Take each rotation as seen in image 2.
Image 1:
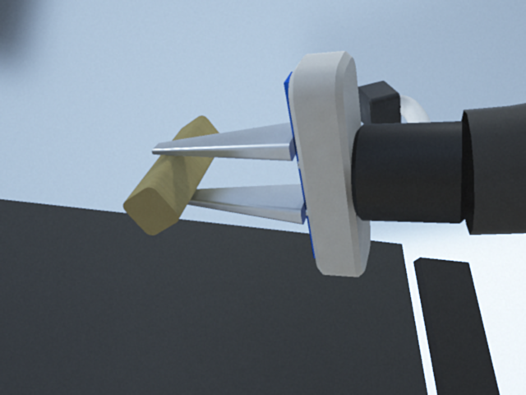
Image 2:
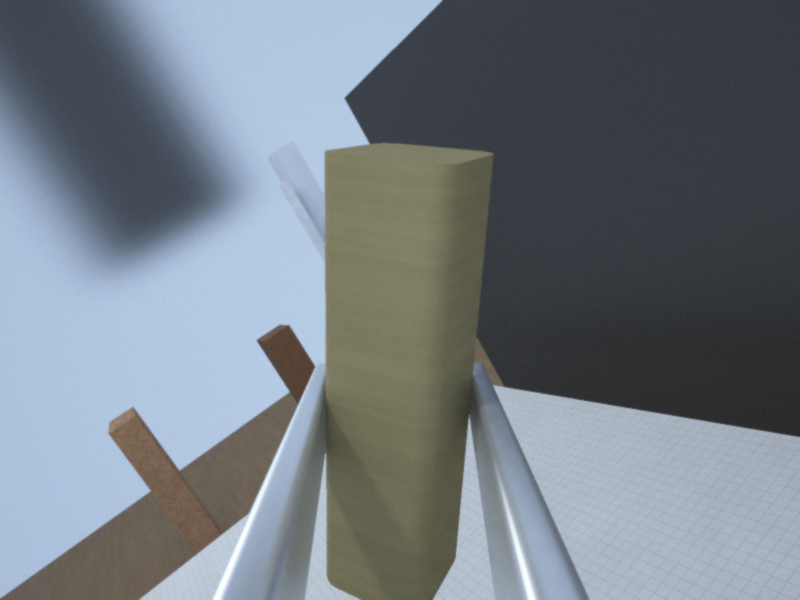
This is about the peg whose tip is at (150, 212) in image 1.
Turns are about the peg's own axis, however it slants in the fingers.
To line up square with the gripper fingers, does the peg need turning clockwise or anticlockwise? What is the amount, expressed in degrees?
anticlockwise, 27.1°

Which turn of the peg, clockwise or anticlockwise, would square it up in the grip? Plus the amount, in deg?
anticlockwise, 27.1°
